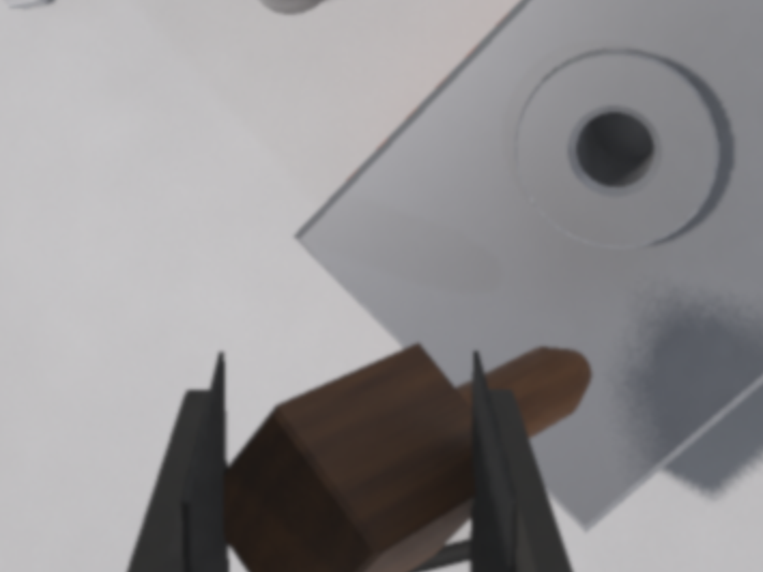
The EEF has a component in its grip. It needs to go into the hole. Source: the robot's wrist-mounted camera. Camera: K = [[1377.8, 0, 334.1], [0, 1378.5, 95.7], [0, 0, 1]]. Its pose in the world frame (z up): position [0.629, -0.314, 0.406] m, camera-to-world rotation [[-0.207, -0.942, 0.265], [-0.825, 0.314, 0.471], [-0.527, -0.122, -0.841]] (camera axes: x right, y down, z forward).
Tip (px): [572, 370]
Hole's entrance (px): [614, 151]
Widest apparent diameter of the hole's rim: 79 px
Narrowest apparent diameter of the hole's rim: 75 px
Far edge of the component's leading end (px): [566, 388]
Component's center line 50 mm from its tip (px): [289, 523]
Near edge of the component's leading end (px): [578, 351]
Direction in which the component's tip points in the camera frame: [0.64, -0.13, 0.76]
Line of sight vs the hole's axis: 12 degrees
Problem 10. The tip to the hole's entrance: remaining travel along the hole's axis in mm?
Can't tell exactly from nearly end-on: probably 2 to 21 mm. A look from the side would settle it.
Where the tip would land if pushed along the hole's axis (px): [585, 331]
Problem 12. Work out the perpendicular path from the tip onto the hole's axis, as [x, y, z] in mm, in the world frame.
[20.0, -11.6, 5.3]
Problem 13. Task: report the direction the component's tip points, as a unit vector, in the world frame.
[0.19, -0.21, -0.96]
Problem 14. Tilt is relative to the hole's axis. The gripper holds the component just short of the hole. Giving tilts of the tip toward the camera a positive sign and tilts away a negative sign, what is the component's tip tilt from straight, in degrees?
+8°
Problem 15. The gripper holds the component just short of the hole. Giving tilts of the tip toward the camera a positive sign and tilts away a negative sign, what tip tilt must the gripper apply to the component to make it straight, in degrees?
-8°
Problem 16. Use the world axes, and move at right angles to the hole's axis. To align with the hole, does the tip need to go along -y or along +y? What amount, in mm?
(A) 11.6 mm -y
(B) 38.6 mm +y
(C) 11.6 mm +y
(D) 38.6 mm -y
A
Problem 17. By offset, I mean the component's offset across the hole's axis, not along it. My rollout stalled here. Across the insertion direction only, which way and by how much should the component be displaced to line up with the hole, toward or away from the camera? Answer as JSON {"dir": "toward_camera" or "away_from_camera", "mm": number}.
{"dir": "toward_camera", "mm": 23.3}
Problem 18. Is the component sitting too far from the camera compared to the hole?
Yes
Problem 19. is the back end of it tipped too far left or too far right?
left
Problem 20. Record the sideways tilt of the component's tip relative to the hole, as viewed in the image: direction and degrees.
Right, 22°
